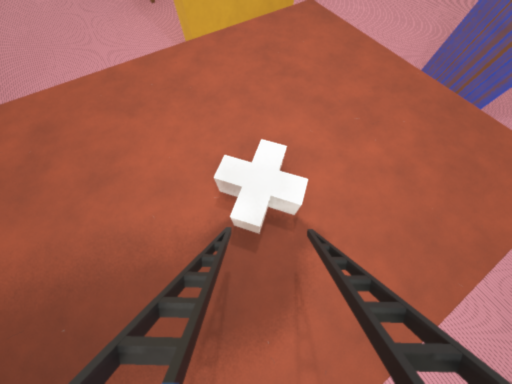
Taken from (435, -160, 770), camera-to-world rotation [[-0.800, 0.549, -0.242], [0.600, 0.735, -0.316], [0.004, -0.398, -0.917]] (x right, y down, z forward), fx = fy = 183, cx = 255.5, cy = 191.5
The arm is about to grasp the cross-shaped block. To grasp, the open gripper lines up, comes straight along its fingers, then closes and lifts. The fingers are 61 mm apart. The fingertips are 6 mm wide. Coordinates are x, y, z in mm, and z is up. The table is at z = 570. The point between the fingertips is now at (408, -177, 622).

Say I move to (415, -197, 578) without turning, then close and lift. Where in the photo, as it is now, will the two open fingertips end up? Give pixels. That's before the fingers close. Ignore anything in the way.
(220, 228) and (278, 229)

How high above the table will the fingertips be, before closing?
8 mm

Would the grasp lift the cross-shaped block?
No.
